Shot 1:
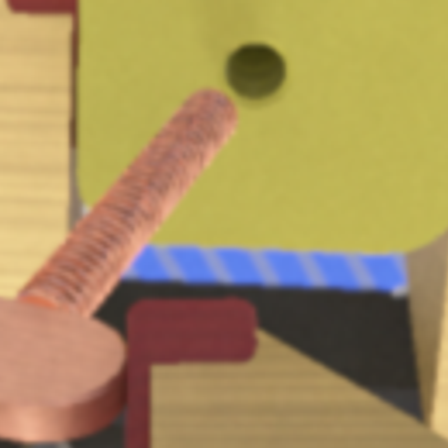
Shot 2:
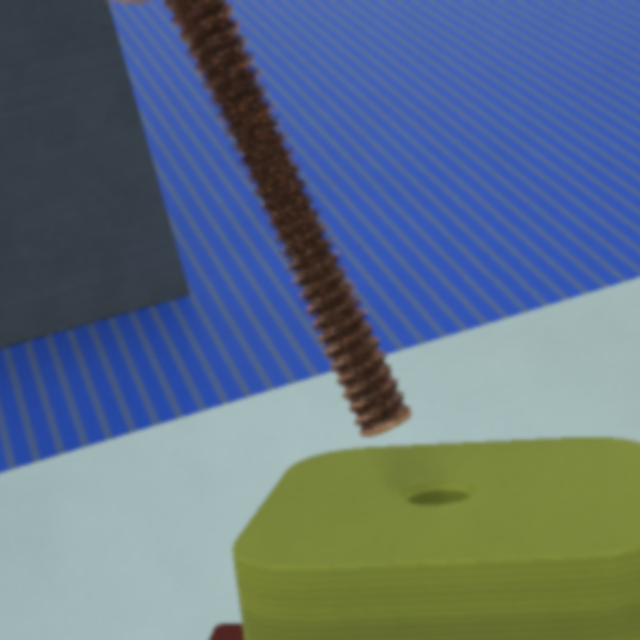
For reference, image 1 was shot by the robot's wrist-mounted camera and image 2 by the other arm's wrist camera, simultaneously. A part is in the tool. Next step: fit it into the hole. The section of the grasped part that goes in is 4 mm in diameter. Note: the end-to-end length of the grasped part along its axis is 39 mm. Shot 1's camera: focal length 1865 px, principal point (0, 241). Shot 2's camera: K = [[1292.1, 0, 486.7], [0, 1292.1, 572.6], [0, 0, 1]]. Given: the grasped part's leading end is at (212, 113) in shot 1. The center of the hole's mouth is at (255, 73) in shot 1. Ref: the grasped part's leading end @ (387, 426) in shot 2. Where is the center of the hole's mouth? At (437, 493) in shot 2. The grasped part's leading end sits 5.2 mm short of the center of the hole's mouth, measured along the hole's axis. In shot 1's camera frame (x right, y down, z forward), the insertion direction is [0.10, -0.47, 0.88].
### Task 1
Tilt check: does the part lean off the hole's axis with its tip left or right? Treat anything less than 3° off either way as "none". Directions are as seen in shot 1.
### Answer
Right
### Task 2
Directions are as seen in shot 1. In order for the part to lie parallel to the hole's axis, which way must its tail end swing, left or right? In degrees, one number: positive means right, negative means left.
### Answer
19
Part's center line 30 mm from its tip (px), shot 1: (38, 323)
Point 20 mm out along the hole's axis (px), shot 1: (263, 202)
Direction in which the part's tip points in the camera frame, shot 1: [0.41, -0.44, 0.80]
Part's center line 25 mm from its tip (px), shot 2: (223, 60)
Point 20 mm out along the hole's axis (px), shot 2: (414, 196)
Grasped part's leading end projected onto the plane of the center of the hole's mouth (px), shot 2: (393, 498)
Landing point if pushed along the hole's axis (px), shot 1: (211, 83)
